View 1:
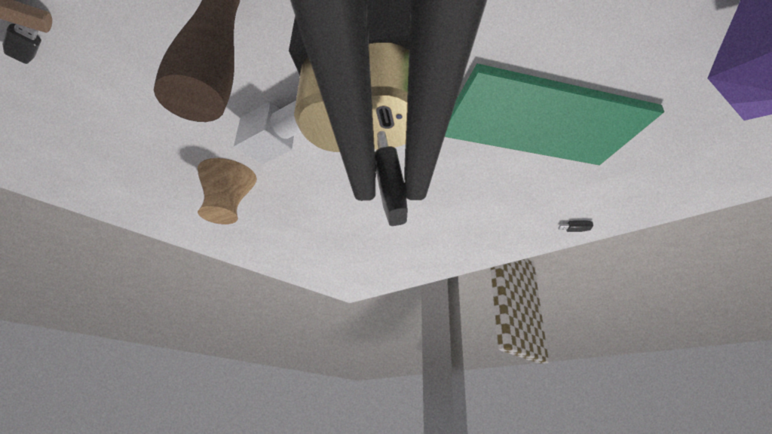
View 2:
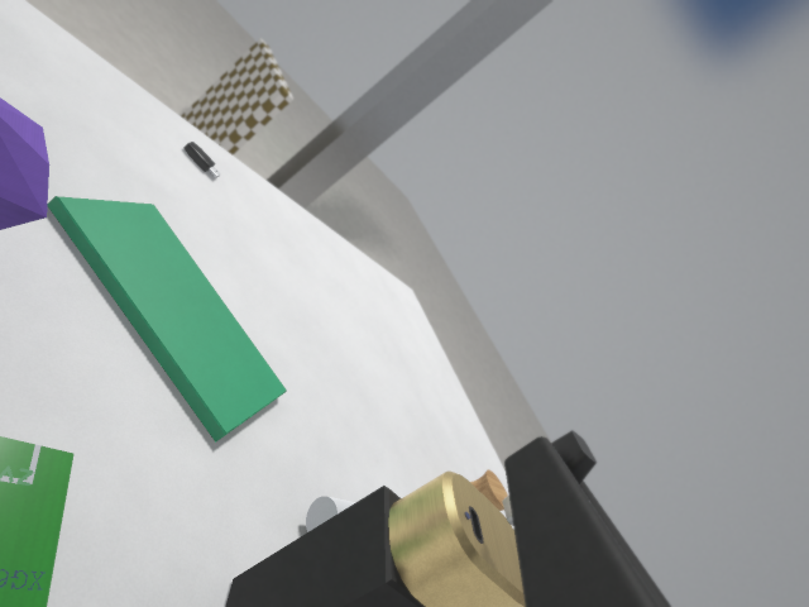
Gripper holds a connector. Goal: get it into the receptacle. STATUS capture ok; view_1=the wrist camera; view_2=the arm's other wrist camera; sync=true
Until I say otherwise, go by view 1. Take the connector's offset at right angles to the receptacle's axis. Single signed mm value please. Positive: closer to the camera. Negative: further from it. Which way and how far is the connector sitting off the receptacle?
0.7
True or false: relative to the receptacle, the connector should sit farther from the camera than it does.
True
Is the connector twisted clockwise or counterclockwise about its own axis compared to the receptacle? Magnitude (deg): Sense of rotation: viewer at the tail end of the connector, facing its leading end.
9.0 deg clockwise
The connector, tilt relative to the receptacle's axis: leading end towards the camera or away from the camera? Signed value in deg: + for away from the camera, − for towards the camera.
-1.9
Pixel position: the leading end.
[381, 139]
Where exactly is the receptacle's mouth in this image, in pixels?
[385, 117]
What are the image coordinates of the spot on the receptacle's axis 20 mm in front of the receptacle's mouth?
[383, 172]
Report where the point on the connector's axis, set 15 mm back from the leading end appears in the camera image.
[390, 182]
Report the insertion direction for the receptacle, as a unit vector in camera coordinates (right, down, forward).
[0.03, -0.88, 0.47]
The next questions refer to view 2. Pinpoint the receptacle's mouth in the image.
[476, 524]
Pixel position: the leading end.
[507, 513]
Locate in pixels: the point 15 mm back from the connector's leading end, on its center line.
[550, 475]
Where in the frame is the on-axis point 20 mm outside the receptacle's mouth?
[542, 487]
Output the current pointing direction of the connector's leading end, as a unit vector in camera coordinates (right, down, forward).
[-0.65, 0.72, 0.25]
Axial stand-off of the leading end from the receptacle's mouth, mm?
8.8 mm
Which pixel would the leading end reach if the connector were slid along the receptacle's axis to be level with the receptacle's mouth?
[478, 529]
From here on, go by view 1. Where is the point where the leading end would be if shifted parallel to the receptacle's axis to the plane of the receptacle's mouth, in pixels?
[382, 115]
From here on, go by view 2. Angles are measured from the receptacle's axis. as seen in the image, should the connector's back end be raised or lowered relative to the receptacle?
it should be lowered.
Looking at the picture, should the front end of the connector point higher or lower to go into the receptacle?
higher
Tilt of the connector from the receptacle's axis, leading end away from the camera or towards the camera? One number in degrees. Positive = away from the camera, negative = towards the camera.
+5.7
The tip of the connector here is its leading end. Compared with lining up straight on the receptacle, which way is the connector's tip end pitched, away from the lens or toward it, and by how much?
Away from the lens, 5.7°
